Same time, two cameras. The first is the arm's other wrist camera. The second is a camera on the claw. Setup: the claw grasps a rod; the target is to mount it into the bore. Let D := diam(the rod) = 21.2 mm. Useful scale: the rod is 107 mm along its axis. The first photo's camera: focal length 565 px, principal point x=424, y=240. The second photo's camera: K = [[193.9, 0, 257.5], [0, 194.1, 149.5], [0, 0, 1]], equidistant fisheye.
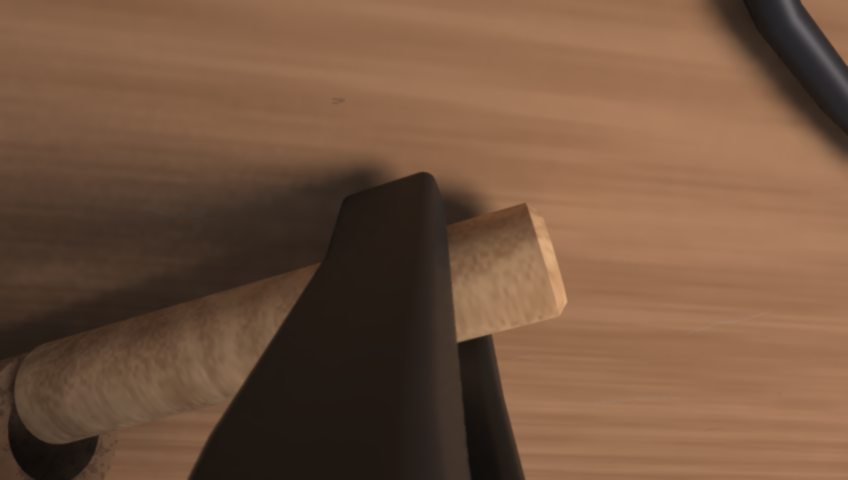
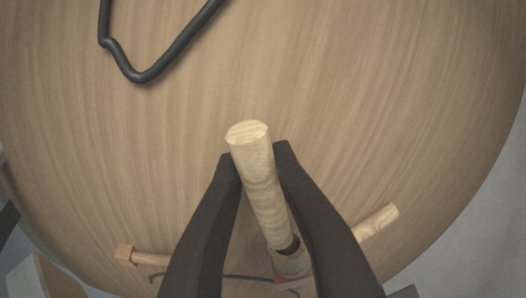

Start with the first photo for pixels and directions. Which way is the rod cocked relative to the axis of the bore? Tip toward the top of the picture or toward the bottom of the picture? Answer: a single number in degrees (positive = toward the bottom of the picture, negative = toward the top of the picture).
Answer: -1
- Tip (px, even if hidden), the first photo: x=52, y=393
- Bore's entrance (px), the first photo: x=57, y=426
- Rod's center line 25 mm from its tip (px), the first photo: x=155, y=365
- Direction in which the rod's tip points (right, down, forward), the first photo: [-0.95, 0.28, 0.16]
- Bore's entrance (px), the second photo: x=286, y=243
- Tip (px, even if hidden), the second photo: x=280, y=240
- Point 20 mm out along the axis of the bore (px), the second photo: x=283, y=231
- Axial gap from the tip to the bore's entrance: 0 mm
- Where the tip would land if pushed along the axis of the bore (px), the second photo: x=280, y=240
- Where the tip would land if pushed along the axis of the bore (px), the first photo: x=51, y=394
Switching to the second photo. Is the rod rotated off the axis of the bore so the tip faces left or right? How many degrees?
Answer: 1° left
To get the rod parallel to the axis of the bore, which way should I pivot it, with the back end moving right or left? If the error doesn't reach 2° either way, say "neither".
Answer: neither
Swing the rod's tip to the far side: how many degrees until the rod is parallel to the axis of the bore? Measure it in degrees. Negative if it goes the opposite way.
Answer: 0
